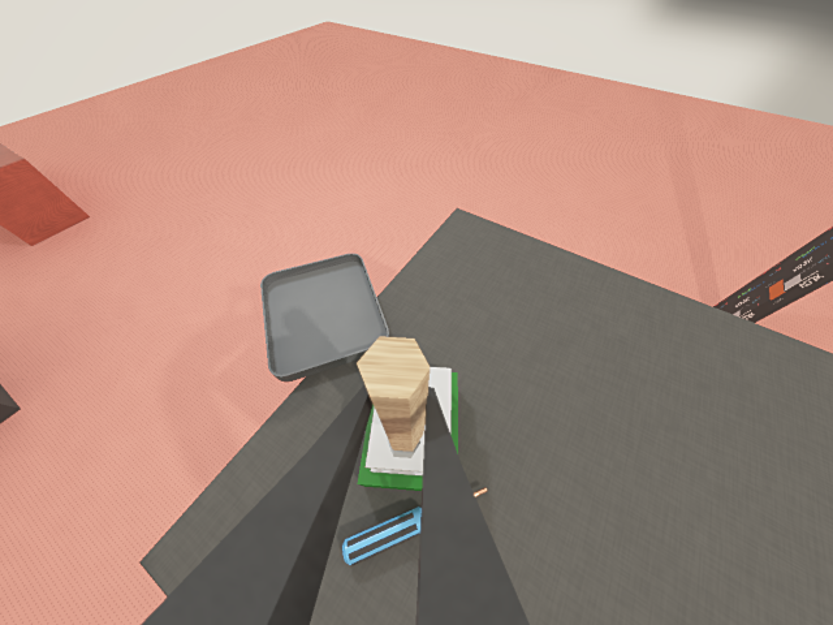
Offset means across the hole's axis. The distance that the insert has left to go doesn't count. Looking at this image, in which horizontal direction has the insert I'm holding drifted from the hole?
To the right.
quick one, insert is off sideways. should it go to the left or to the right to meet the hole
to the left
